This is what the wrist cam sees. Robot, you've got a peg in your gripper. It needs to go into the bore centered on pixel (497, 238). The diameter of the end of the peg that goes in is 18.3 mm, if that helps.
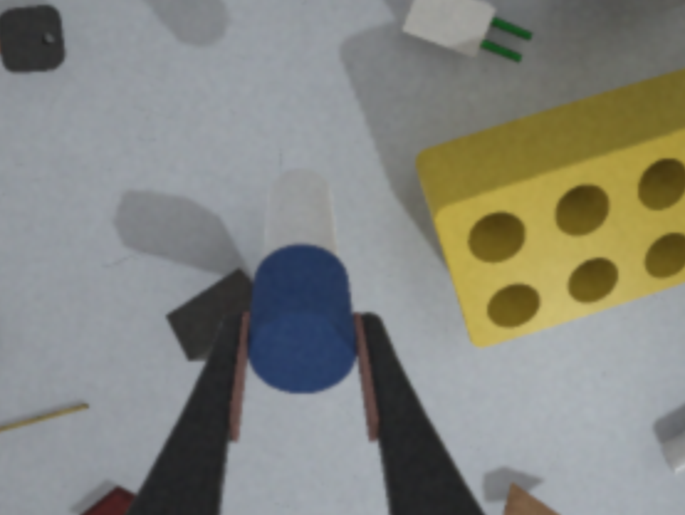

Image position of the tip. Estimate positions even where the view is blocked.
(299, 194)

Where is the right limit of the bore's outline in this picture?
(525, 231)

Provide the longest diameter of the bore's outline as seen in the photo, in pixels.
60 px

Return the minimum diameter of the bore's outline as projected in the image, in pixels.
49 px

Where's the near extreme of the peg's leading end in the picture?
(292, 173)

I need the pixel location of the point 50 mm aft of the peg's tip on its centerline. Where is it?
(301, 296)

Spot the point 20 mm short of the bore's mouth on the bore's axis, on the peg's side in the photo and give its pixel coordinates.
(513, 276)

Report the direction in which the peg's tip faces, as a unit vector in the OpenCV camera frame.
[0.02, -0.57, 0.82]

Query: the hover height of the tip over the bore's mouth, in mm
0.4 mm

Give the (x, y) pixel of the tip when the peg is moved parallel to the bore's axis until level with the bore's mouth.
(299, 194)

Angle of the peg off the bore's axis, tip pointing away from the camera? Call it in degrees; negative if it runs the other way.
2

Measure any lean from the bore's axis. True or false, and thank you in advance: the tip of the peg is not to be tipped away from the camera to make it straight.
True

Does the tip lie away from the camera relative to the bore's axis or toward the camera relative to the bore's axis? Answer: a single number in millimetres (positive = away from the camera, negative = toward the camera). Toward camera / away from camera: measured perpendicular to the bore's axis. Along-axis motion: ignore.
-31.0

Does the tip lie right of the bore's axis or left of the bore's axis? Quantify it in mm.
Left, 53.6 mm

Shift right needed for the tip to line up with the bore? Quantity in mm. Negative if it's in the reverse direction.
53.6

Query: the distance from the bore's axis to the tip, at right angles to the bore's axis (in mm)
61.9 mm
